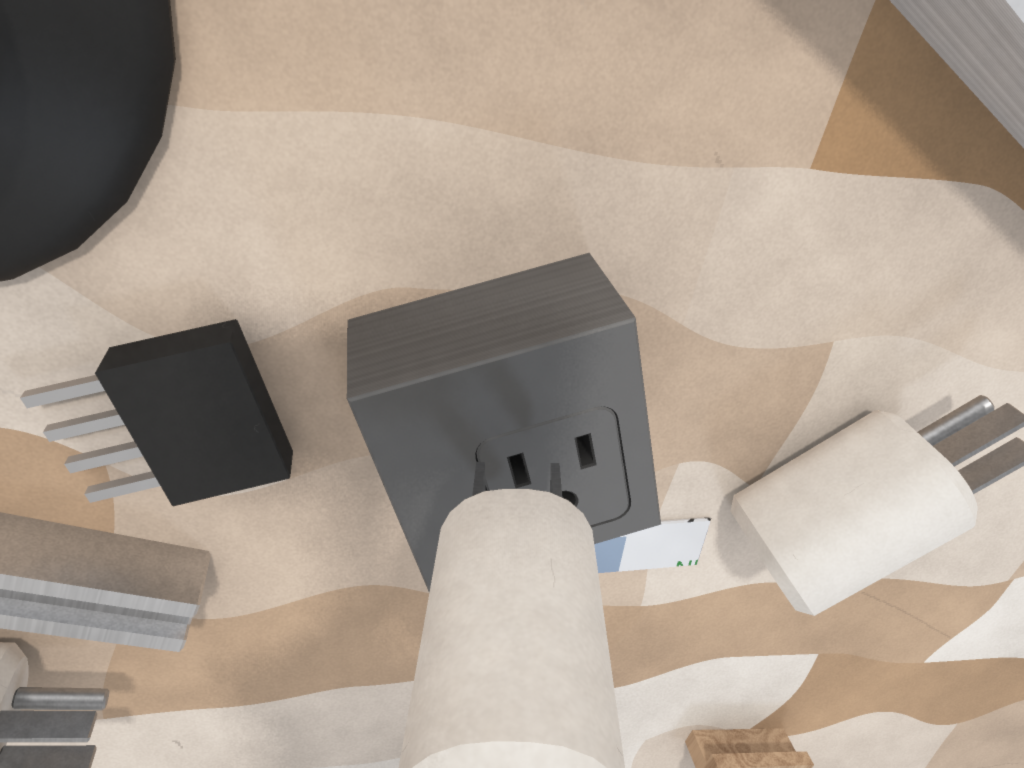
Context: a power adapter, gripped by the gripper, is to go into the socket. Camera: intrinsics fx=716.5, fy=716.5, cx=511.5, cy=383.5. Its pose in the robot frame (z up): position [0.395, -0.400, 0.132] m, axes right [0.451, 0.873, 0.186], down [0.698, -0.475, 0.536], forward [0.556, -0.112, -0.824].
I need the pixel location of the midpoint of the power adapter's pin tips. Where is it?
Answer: (517, 501)
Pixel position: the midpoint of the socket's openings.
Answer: (557, 481)
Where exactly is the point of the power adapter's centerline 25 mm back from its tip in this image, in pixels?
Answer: (515, 601)
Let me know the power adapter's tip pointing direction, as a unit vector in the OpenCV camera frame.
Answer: [0.02, -0.42, 0.91]
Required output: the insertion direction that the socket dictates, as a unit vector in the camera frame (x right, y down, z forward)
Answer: [-0.19, -0.54, 0.82]
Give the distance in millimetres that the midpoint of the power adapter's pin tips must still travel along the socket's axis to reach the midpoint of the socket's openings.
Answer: 6.9 mm
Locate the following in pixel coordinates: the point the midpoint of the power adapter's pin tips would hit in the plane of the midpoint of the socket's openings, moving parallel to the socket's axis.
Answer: (510, 476)
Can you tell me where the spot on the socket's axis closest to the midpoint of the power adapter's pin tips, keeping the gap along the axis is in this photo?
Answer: (566, 506)
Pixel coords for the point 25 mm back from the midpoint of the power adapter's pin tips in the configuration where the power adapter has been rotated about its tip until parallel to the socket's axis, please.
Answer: (550, 615)
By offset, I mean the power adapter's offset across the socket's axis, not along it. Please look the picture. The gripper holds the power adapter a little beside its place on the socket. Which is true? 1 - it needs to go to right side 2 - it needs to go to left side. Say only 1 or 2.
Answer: 1
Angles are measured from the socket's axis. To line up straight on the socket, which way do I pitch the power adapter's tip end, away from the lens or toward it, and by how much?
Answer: Toward the lens, 11°
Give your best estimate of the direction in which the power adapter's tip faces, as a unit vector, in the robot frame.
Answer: [0.22, 0.11, -0.97]
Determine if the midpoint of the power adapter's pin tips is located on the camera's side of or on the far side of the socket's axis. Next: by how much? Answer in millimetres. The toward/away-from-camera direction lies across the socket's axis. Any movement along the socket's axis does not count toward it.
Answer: 4.7 mm to the camera's side
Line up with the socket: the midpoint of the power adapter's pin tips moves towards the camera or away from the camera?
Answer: Away
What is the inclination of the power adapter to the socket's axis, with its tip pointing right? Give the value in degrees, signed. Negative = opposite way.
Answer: 9
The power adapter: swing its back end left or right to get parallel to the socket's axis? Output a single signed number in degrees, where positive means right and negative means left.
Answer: 9
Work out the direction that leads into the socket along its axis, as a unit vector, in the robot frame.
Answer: [0.00, 0.00, -1.00]
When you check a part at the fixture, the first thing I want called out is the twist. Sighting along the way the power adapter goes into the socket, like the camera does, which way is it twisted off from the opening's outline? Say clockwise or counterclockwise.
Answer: clockwise
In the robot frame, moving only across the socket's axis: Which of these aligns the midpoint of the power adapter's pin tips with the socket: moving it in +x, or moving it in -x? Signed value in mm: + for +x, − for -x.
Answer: 6.3
